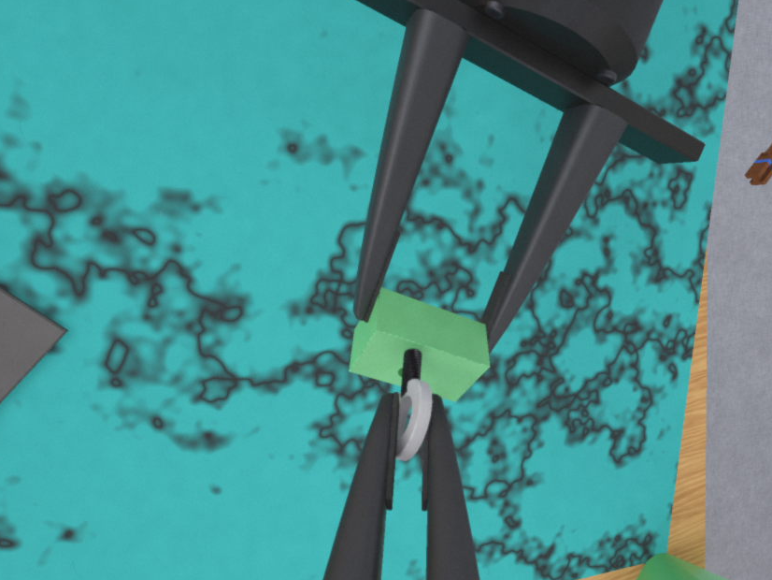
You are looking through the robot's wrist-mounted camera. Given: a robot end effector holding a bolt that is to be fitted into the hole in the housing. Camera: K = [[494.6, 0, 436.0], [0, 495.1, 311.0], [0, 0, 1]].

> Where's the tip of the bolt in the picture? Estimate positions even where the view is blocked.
(412, 353)
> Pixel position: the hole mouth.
(407, 372)
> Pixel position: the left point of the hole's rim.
(397, 372)
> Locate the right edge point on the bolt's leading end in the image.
(421, 353)
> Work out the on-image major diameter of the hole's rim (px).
20 px
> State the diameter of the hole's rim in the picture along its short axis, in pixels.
12 px
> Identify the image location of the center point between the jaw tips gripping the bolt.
(411, 399)
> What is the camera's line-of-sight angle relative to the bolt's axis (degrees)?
53 deg
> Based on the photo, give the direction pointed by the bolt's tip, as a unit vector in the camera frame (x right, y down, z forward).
[0.03, -0.75, 0.66]
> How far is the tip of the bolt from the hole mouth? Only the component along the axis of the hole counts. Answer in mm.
0.3 mm
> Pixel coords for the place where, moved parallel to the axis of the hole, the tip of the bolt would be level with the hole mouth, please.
(413, 352)
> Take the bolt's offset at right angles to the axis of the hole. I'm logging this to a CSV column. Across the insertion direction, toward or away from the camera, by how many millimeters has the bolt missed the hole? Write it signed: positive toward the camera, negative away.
9.1
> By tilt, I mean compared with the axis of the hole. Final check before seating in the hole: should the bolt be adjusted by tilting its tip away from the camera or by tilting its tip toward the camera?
It should be adjusted by tilting its tip 2° away from the camera.
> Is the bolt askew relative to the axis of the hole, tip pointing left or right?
Right
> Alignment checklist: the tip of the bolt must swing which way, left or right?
left
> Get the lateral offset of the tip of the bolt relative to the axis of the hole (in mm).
9.2 mm
